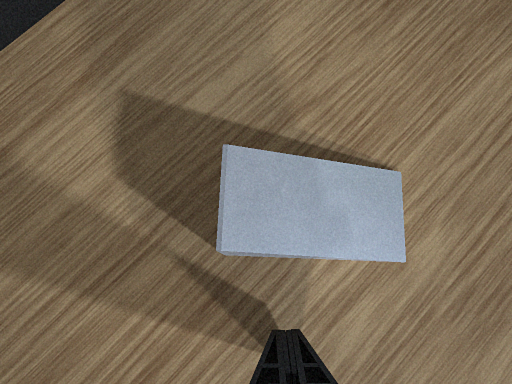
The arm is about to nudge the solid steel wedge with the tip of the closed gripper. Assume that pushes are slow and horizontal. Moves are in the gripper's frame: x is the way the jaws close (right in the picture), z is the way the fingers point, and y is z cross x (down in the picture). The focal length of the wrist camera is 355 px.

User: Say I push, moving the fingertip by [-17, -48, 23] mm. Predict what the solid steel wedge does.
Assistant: It slides, and turns clockwise by about 25° (seen from above).
